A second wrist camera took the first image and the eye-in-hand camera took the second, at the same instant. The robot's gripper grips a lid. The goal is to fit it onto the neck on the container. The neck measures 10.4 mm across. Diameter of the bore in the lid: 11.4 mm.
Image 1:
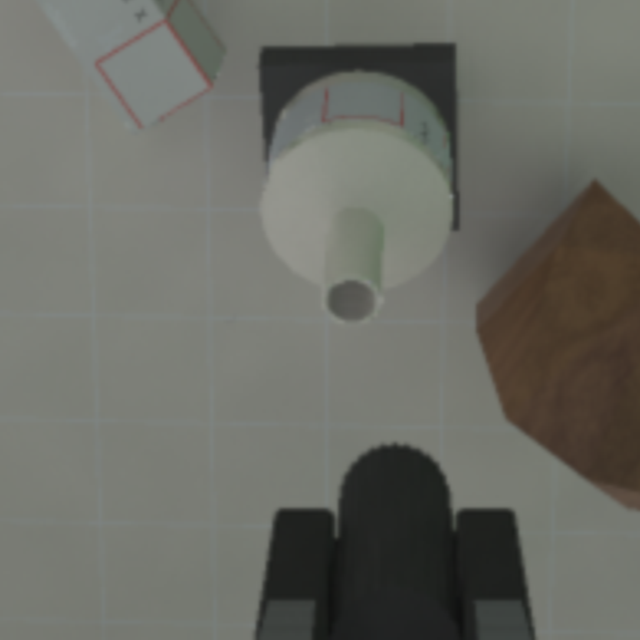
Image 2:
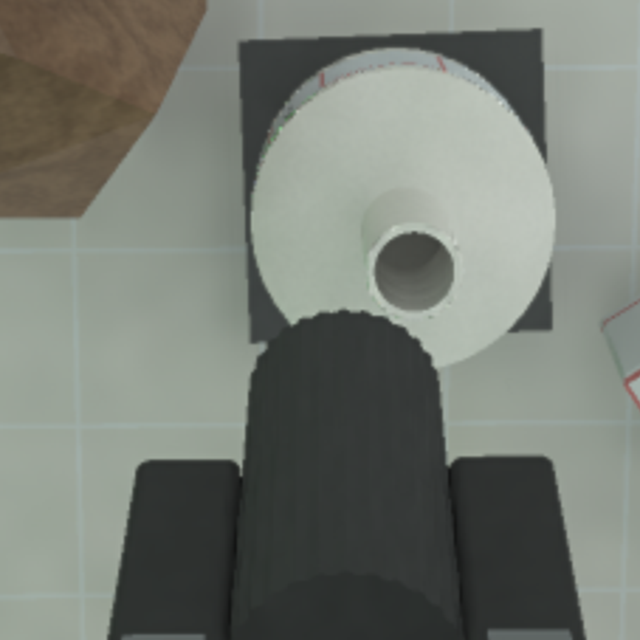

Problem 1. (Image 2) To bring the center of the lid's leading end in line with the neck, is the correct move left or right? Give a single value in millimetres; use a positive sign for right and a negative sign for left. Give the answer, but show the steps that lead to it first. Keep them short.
Leading end at (344, 391), neck at (414, 271)
Gap along the axis ≈ 38.7 mm
Pushed straight on, it lands at (339, 271)
Its miss has a component of 74.8 px left
Scale that way ≈ 9.48 px/mm
Offset = 74.8 / 9.48 = 7.9 mm
Final answer: 7.9
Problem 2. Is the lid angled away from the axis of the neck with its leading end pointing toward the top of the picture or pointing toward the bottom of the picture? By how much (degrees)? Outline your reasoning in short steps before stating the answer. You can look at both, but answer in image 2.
Leading end at (344, 391)
20 mm back along its center line: (345, 562)
If it were straight, that would be at (348, 484)
The difference has a component of 83.0 px toward the bottom of the picture
At about 13.96 px/mm, that's 83.0 / 13.96 = 5.9 mm
Its rear end leans asin(5.9 / 20) = 17° that way, so its leading end points toward the top of the picture
Final answer: 17° up
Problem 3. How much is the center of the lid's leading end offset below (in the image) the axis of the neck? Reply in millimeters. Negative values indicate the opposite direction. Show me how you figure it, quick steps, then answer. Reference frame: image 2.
Leading end at (344, 391), neck at (414, 271)
Gap along the axis ≈ 38.7 mm
Pushed straight on, it lands at (339, 271)
Its miss has a component of 0.9 px toward the top of the picture
Scale that way ≈ 9.44 px/mm
Offset = 0.9 / 9.44 = 0.1 mm
Final answer: -0.1
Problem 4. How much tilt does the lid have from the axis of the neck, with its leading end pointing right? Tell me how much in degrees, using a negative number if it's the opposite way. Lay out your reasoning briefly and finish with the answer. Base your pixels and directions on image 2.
Leading end at (344, 391)
20 mm back along its center line: (345, 562)
If it were straight, that would be at (348, 484)
The difference has a component of 2.3 px left
At about 14.07 px/mm, that's 2.3 / 14.07 = 0.2 mm
Its rear end leans asin(0.2 / 20) = 1° that way, so its leading end points right
Final answer: 1
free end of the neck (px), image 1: (351, 301)
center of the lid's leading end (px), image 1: (394, 499)
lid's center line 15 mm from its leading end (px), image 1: (394, 569)
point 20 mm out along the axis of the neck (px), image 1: (345, 393)
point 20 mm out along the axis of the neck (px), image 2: (426, 326)
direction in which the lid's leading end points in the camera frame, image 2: [-0.01, -0.32, 0.95]
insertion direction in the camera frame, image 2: [-0.02, -0.02, 1.00]
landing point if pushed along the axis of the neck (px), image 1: (397, 302)
